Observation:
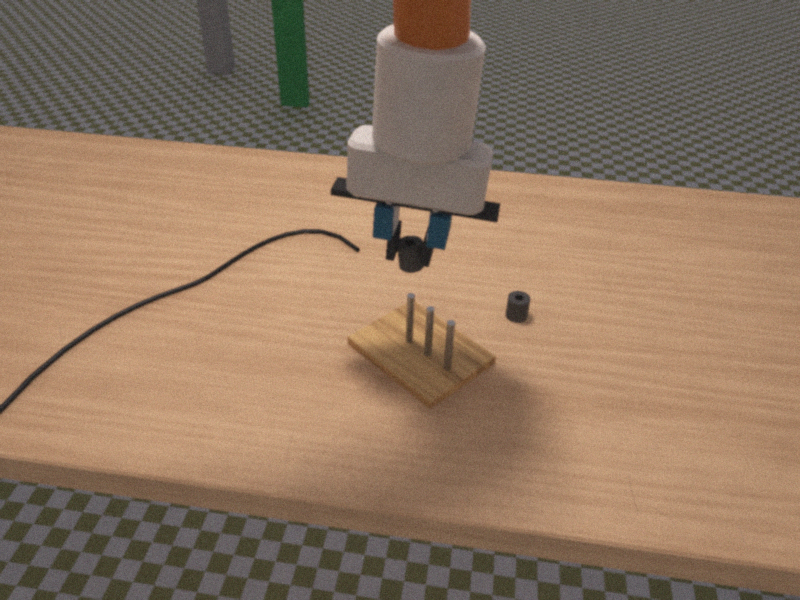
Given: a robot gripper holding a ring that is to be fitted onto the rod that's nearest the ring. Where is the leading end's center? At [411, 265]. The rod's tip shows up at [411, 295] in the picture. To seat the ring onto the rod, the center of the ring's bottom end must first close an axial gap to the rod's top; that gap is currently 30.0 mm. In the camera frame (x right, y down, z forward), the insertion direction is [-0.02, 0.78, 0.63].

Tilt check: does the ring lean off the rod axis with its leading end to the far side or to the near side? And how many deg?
0°

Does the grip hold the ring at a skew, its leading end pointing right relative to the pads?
yes

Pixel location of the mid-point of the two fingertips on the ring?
[409, 254]

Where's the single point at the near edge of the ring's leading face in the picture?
[411, 273]

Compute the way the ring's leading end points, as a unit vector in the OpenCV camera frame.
[0.08, 0.78, 0.62]

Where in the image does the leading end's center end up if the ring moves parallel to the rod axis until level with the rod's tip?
[410, 295]
